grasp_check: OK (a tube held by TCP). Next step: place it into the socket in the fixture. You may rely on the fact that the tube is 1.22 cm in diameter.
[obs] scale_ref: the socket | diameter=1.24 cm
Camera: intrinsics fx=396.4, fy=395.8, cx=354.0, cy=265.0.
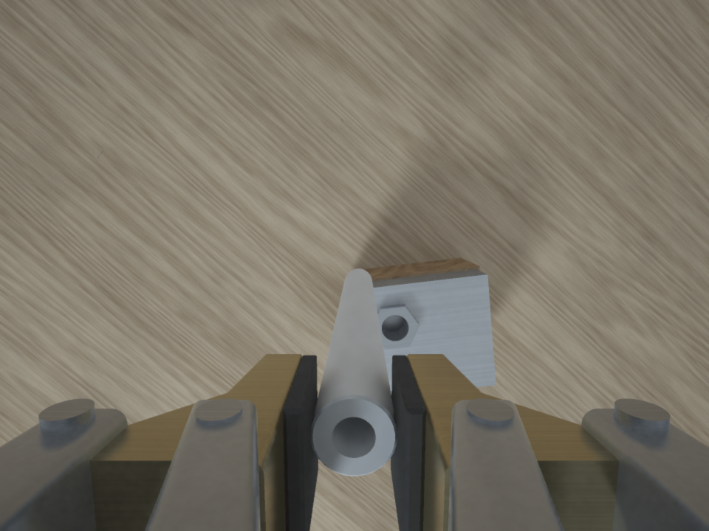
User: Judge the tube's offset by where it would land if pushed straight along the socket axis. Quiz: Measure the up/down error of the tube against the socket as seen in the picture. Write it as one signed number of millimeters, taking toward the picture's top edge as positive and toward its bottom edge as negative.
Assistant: +21.8 mm
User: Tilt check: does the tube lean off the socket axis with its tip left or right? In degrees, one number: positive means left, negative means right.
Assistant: -0.5
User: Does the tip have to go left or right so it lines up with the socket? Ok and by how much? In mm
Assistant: right, 16.8 mm
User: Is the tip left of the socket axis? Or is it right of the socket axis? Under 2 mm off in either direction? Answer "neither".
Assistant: left
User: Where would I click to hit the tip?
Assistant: (358, 282)
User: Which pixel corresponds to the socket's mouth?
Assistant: (395, 328)
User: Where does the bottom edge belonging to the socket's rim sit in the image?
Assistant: (395, 341)
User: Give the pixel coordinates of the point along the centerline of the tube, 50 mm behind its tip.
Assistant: (357, 310)
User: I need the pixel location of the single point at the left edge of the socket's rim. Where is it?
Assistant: (381, 328)
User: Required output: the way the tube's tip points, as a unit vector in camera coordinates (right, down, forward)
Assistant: [0.02, -0.14, 0.99]
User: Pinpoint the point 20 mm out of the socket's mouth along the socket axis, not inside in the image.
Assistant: (399, 342)
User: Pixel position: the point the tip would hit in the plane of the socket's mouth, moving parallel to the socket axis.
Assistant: (358, 281)
